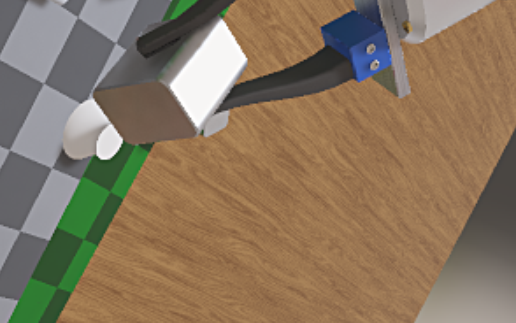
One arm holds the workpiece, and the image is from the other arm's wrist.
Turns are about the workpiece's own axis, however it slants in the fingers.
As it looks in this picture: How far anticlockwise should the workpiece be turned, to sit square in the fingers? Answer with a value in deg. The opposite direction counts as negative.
-14

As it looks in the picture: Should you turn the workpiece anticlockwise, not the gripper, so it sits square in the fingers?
No
